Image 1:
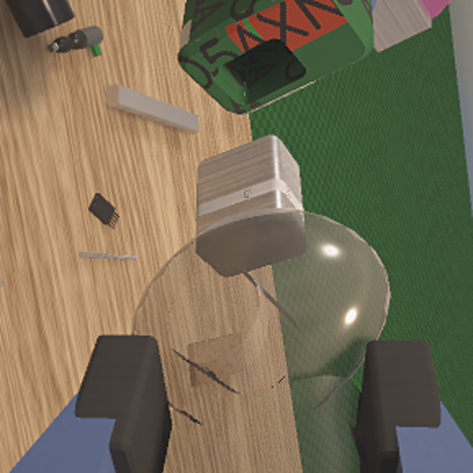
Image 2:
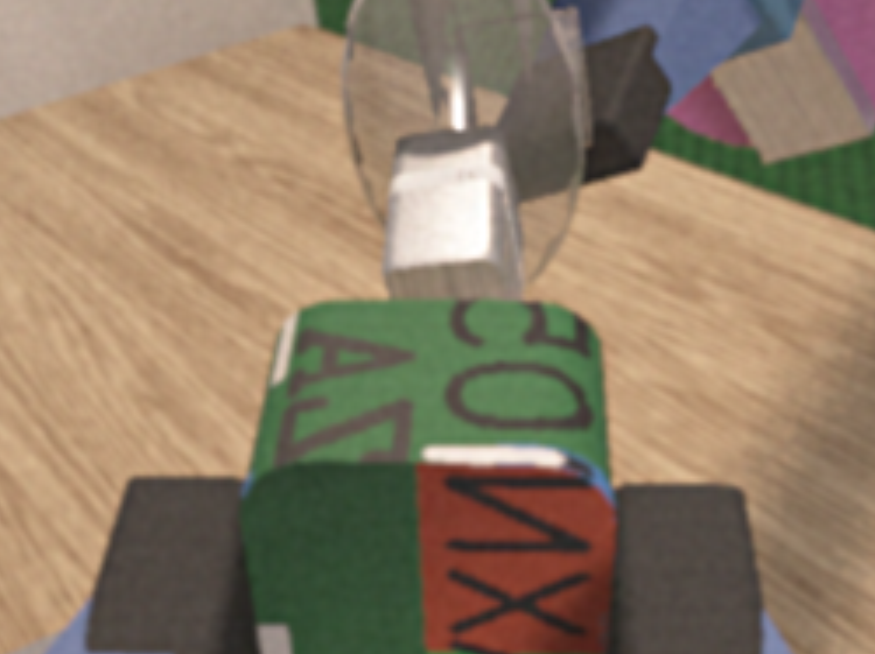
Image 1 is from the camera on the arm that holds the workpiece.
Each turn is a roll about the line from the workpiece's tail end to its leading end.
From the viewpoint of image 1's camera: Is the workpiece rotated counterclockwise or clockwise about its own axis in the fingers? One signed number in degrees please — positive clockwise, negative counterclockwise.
-24
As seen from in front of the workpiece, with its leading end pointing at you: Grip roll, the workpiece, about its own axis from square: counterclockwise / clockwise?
Clockwise
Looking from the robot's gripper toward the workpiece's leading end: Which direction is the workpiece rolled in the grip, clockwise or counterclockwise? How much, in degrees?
24° counterclockwise
